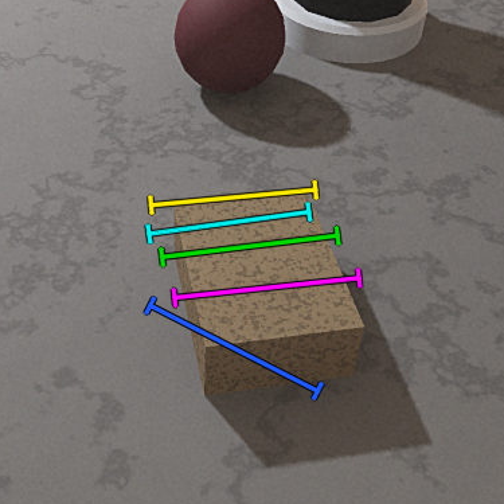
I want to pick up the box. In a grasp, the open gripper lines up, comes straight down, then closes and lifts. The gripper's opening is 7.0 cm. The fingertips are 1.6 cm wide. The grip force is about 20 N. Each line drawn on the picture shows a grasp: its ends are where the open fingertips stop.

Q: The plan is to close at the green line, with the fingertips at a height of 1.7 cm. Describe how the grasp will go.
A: It's held firmly, and lifts cleanly.
